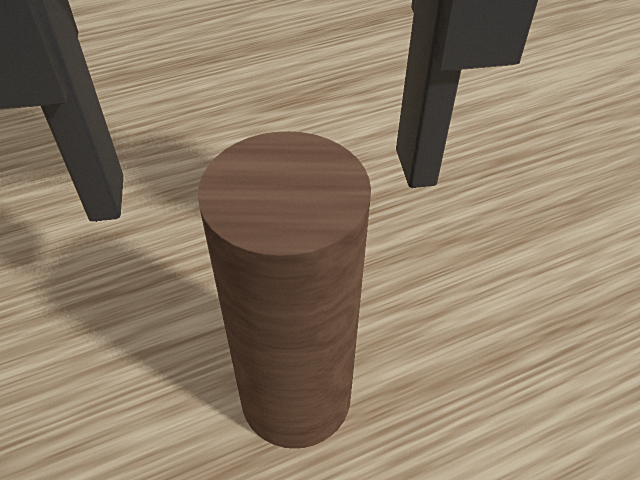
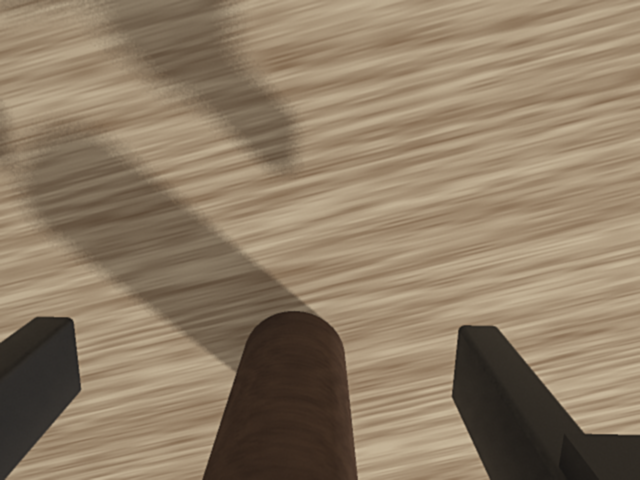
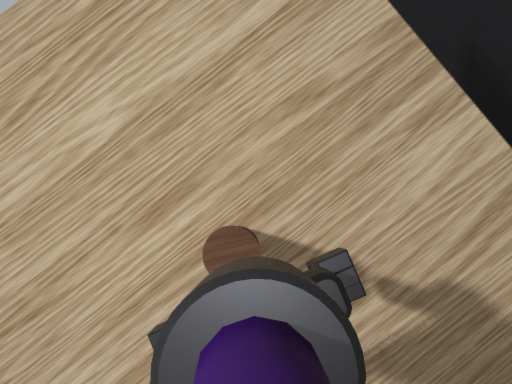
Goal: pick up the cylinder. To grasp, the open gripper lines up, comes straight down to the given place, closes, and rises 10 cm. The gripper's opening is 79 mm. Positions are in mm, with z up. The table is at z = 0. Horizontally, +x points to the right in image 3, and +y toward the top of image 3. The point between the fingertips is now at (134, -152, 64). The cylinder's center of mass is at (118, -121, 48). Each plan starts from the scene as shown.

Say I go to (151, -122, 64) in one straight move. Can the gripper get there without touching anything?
No.

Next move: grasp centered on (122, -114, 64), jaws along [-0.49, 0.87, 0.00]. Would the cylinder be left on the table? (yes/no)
no

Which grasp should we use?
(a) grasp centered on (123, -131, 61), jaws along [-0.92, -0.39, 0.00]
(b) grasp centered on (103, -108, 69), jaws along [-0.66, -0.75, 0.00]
(a)

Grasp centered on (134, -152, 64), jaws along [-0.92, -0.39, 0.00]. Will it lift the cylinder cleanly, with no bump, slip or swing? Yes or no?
No

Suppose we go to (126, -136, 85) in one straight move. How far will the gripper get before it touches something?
All the way

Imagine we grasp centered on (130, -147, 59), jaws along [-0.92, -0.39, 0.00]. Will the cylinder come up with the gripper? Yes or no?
No

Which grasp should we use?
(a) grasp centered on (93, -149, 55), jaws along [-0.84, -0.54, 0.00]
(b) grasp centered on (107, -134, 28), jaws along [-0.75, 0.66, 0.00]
(b)

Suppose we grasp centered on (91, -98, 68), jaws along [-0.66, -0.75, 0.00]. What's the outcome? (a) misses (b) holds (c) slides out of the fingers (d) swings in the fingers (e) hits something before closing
a
